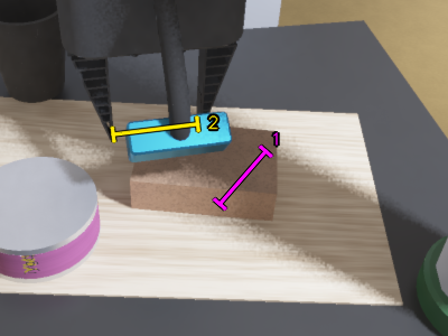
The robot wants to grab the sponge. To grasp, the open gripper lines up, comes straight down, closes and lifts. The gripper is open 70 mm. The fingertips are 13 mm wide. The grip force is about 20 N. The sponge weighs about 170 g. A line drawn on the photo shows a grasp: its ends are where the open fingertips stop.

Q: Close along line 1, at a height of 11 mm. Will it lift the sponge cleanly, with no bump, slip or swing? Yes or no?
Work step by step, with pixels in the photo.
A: Open fingertips: [219, 204] and [265, 151]
Way in: a finger hits the sponge at [275, 137].
Answer: No
